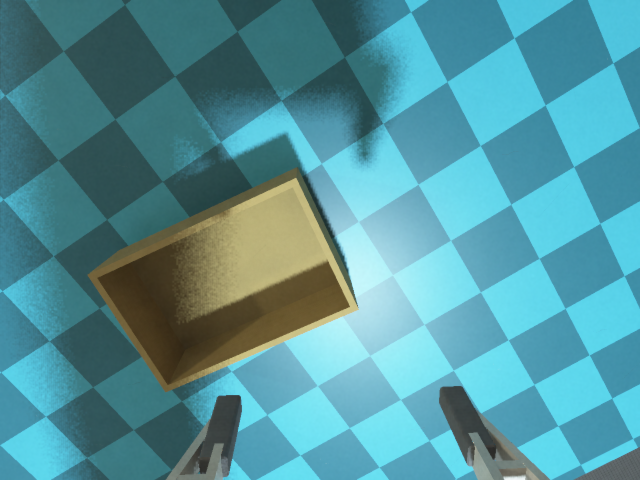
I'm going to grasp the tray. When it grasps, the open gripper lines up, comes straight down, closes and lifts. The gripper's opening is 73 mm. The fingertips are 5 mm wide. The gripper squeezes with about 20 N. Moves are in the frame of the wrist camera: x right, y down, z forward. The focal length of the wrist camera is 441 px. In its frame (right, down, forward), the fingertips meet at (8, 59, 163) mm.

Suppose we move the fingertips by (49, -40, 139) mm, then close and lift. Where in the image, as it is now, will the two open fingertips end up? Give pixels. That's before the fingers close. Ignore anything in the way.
(350, 268) and (456, 265)

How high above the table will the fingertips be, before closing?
4 mm

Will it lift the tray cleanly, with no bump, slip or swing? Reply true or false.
false

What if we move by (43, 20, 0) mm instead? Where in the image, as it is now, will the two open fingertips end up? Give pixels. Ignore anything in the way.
(358, 457) and (554, 449)

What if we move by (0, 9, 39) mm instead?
(256, 392) and (416, 385)

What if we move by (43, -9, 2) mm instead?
(359, 375) and (552, 368)

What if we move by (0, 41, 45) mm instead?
(258, 454) and (413, 448)

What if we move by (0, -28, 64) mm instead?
(264, 301) and (406, 296)

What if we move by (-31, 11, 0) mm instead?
(158, 432) and (356, 424)

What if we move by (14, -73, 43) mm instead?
(287, 210) and (443, 206)
